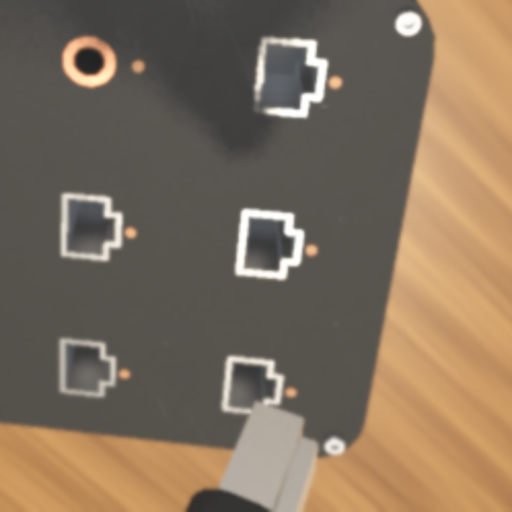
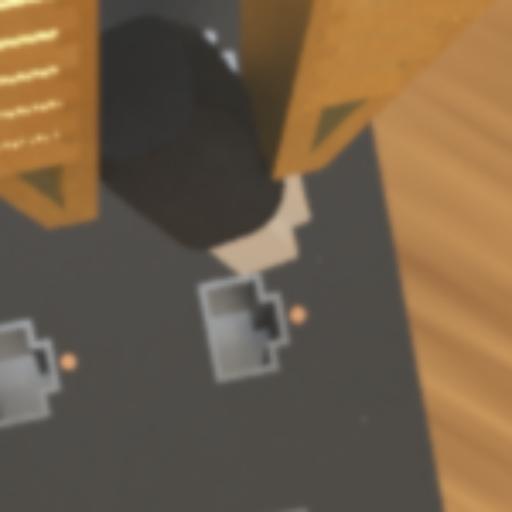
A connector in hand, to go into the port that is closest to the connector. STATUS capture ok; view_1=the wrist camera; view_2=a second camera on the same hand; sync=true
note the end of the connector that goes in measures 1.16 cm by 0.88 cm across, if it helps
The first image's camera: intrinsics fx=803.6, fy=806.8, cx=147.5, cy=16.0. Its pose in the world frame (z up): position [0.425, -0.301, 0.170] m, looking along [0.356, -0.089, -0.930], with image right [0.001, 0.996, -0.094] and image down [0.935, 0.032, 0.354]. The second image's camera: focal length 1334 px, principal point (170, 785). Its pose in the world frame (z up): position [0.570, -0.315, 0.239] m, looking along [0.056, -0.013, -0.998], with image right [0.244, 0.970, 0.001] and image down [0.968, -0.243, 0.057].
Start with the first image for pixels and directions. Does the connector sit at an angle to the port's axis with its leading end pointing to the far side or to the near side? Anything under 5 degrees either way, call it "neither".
neither
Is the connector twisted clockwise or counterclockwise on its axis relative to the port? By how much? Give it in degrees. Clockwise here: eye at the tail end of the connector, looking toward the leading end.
counterclockwise, 2 degrees
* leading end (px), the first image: (277, 440)
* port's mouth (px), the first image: (264, 244)
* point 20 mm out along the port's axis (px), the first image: (269, 320)
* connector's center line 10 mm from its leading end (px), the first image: (254, 501)
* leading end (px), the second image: (258, 215)
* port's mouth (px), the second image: (238, 327)
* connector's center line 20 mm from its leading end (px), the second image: (204, 161)
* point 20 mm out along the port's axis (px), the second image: (246, 283)
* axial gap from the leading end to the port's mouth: 43.4 mm
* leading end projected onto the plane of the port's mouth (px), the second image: (238, 326)
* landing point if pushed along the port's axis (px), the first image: (264, 243)
